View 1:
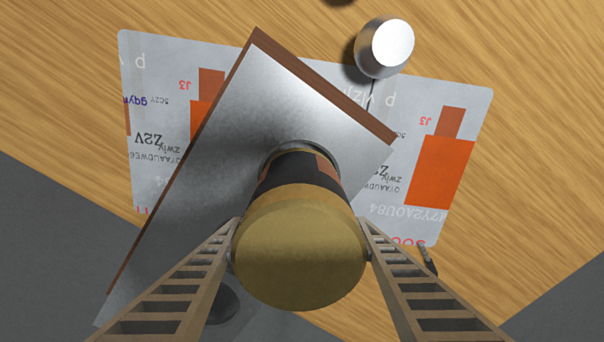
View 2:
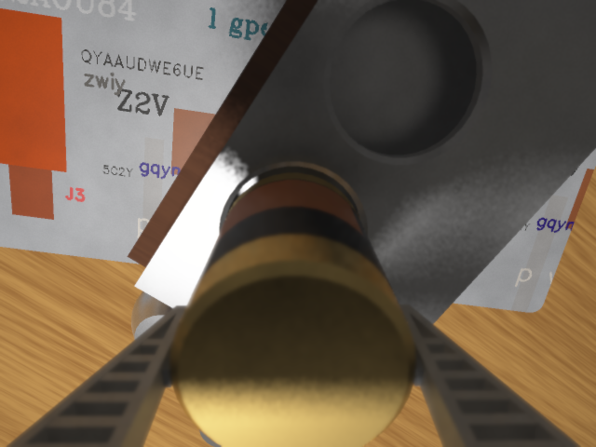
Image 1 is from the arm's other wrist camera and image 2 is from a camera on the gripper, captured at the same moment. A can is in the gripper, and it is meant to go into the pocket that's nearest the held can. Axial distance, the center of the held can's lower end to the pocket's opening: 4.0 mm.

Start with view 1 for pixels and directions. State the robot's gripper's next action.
It's lined up and straight, so push it straight in.
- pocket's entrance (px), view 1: (299, 180)
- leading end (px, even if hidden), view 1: (299, 183)
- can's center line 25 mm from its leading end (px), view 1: (299, 201)
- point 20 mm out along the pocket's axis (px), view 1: (299, 193)
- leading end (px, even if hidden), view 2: (292, 238)
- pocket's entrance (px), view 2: (293, 235)
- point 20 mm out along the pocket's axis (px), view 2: (293, 258)
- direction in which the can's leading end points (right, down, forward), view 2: [-0.01, -0.33, 0.94]
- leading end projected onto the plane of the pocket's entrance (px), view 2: (292, 234)
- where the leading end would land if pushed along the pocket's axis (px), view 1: (299, 181)
